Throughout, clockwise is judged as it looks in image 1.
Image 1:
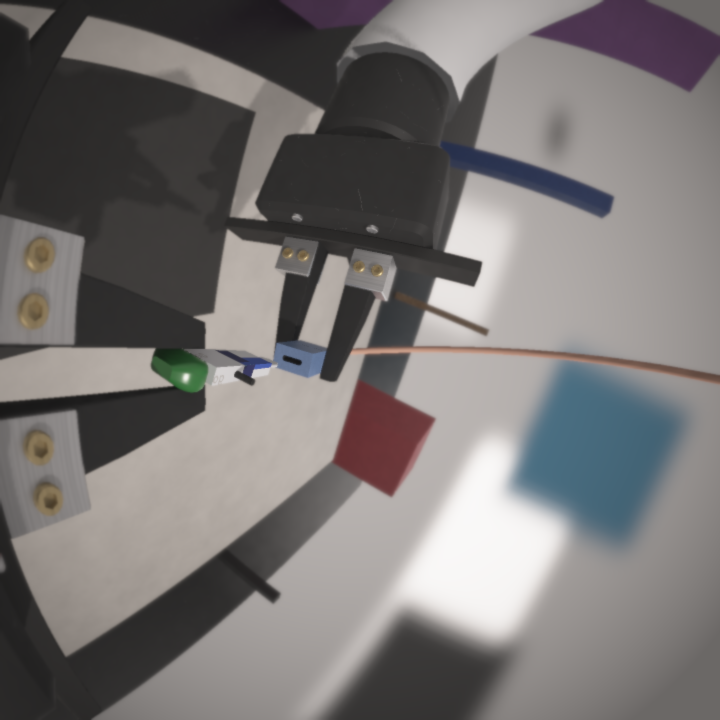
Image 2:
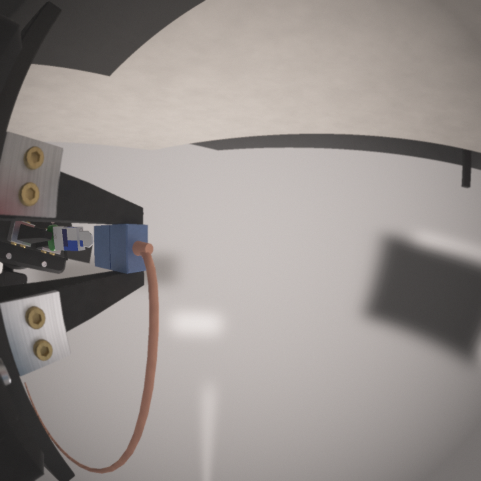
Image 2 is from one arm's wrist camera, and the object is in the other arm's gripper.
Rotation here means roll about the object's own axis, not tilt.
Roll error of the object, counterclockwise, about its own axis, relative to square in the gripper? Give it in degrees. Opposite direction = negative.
-21

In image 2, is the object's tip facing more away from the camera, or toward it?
toward
